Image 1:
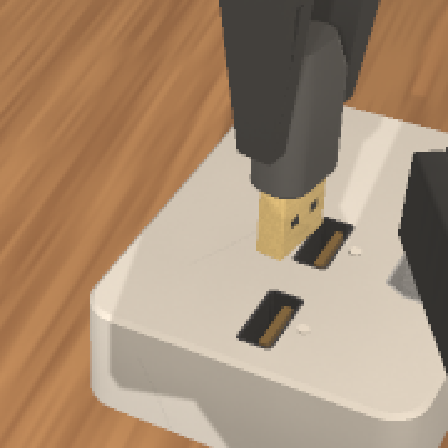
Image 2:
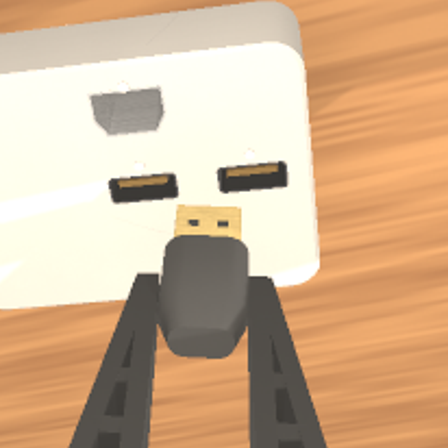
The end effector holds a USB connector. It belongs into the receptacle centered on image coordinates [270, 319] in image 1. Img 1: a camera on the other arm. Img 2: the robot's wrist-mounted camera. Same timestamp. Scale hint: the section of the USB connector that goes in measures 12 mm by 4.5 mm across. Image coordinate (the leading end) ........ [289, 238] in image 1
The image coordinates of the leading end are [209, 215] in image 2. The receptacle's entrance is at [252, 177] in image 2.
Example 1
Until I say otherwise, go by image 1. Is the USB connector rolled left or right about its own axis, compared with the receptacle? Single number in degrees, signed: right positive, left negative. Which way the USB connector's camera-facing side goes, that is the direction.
-9
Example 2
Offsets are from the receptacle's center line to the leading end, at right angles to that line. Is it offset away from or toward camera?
Away
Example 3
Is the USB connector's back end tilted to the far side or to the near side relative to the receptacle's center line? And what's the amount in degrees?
Far side, 2°
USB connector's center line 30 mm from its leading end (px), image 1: [302, 68]
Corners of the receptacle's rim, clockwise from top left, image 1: [272, 290], [302, 300], [269, 348], [238, 337]
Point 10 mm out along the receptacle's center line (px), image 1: [274, 268]
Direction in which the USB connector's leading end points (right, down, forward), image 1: [0.04, 0.80, 0.60]
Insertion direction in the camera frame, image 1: [0.04, 0.78, 0.63]
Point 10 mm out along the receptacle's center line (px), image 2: [253, 206]
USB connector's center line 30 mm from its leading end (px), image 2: [202, 322]
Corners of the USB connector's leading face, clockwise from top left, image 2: [177, 203], [241, 206], [240, 226], [176, 223]
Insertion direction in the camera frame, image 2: [0.06, -0.58, 0.81]
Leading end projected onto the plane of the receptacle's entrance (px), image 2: [209, 187]
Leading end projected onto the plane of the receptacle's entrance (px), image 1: [285, 285]
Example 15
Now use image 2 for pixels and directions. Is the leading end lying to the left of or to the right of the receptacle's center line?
Left
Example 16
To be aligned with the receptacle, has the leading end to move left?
No
